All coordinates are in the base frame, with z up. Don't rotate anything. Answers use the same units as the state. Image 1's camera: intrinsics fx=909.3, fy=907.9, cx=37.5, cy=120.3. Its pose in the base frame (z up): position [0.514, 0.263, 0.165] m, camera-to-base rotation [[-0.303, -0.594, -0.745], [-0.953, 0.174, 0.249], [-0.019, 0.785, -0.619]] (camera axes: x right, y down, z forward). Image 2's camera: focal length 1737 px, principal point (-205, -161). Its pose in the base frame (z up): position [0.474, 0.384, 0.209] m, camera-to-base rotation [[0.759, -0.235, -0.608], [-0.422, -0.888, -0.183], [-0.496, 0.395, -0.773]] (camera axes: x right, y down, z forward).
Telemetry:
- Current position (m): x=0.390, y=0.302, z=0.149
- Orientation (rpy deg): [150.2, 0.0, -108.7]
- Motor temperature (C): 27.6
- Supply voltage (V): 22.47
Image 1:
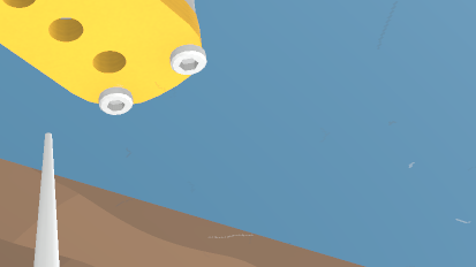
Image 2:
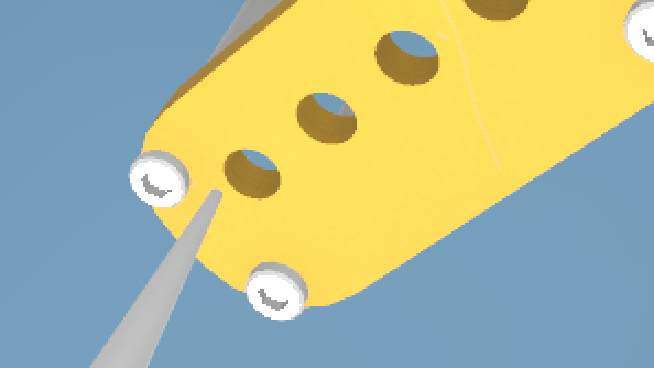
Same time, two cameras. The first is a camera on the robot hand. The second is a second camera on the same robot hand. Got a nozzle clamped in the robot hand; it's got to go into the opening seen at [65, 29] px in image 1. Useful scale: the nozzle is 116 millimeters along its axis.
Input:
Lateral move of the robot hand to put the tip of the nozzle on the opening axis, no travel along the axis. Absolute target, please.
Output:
x=0.394, y=0.298, z=0.149

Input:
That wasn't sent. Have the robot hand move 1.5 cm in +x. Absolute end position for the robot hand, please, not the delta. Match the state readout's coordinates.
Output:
x=0.405, y=0.302, z=0.149

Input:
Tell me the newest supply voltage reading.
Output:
22.47 V
